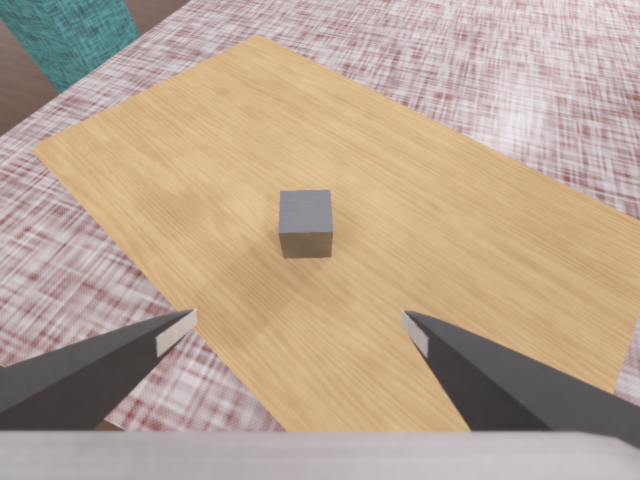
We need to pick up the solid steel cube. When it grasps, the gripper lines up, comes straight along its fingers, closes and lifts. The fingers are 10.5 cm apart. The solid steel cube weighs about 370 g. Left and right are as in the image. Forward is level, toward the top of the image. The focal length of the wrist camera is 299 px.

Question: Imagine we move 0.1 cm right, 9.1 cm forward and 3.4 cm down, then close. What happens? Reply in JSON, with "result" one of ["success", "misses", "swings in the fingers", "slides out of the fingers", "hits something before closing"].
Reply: {"result": "success"}

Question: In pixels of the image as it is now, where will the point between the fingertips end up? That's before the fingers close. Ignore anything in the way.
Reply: (306, 214)

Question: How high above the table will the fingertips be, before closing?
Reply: 1.4 cm

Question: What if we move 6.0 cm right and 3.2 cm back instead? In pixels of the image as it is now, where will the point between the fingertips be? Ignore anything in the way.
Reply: (426, 387)

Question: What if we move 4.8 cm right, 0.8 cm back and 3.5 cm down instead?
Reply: (381, 347)

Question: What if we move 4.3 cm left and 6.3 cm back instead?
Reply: (186, 471)
